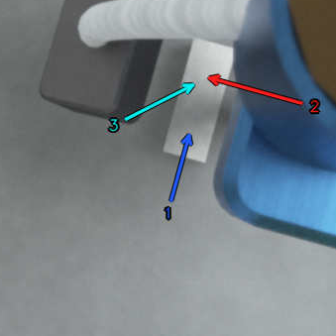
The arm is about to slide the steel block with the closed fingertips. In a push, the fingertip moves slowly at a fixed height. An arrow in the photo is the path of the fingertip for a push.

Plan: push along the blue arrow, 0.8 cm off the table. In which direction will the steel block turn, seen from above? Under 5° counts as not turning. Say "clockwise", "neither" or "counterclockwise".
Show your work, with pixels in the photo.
The push goes from (171, 200) to (189, 135).
In the photo, it goes mostly up.
The center of mass is at (198, 101).
The push's line passes through the center of mass.
Pushing up, through the center of mass, slides it with almost no turn.
Answer: neither
